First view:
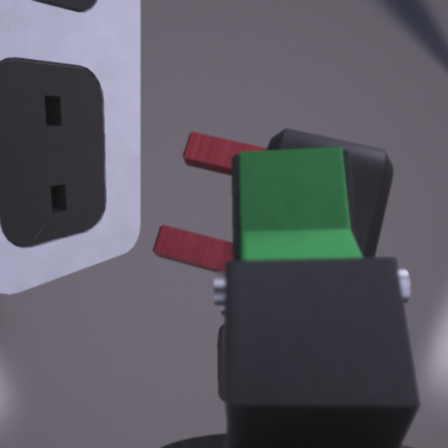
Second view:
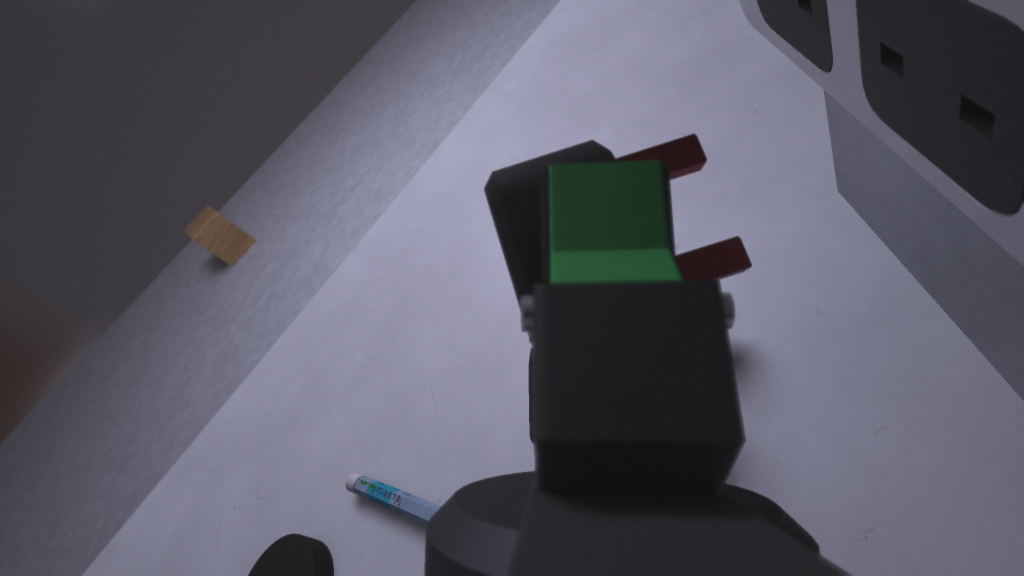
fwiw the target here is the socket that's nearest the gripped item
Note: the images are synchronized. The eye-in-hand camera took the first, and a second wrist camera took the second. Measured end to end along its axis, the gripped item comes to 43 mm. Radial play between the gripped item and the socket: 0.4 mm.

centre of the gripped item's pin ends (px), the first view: (172, 193)
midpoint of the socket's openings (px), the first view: (56, 156)
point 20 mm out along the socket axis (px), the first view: (114, 165)
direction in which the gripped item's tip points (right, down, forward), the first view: [-0.96, -0.26, 0.15]
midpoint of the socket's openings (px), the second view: (929, 85)
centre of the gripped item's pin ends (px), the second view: (721, 201)
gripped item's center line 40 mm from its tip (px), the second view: (522, 263)
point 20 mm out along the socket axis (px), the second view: (805, 144)
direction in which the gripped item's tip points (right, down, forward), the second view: [0.95, -0.30, -0.03]
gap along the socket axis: 37 mm
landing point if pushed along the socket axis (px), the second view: (945, 97)
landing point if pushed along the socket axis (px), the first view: (56, 172)

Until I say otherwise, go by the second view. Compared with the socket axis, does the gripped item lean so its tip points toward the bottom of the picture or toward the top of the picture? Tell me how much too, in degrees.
down, 8 degrees

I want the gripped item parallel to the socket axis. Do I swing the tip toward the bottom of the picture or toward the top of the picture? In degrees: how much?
up, 8 degrees

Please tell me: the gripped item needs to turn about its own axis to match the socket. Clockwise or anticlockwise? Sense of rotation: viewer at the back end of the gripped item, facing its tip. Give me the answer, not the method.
anticlockwise

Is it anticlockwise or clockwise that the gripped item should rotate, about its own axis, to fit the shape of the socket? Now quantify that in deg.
anticlockwise, 33 degrees

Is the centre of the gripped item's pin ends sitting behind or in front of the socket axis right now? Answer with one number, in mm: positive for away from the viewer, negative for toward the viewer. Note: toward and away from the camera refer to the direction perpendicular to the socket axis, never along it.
-3

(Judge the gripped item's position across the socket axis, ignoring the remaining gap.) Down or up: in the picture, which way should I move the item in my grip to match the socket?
up

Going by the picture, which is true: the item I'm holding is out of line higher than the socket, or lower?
lower

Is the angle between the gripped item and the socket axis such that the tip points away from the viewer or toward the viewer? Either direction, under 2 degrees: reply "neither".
away

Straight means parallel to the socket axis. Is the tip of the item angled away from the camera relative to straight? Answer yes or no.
yes
